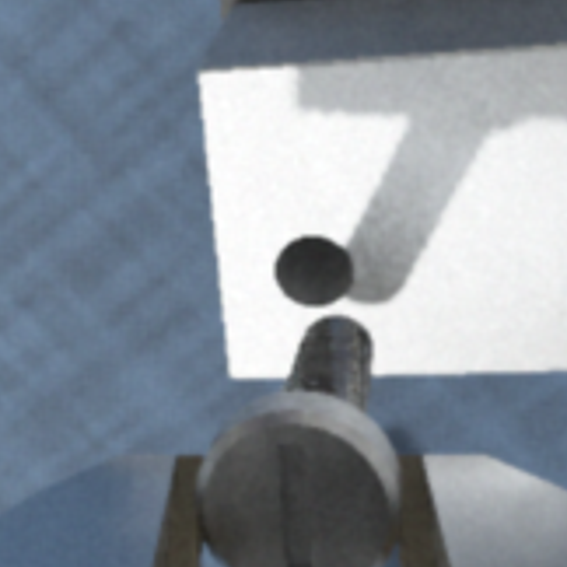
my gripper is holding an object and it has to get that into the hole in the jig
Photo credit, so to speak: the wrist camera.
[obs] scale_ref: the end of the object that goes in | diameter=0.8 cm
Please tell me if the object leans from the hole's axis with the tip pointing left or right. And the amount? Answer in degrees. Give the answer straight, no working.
2° right

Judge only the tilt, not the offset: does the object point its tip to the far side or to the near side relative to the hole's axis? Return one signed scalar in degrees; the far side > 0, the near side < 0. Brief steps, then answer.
If it were straight, the object would be seen about 26° from end-on
It's seen about 16° from end-on
Its back end leans 26 - 16 = 10° to the near side, so its tip points to the far side
So: 10

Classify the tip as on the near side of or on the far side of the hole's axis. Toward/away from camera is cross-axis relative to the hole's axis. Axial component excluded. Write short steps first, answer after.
Tip at (336, 348), hole at (313, 271)
Gap along the axis ≈ 9.5 mm
Pushed straight in, it lands at (341, 310)
Its miss has a component of 34.3 px to the far side
Scale that way ≈ 8.36 px/mm
Offset = 34.3 / 8.36 = 4.1 mm
So: far side
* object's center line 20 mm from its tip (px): (321, 409)
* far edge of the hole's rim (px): (308, 308)
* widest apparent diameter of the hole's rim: 82 px
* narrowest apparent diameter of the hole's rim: 74 px
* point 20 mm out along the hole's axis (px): (299, 353)
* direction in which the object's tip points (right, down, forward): [0.21, -0.21, 0.95]
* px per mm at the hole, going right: 9.3
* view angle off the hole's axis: 23°
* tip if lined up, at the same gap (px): (307, 308)
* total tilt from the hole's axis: 10°
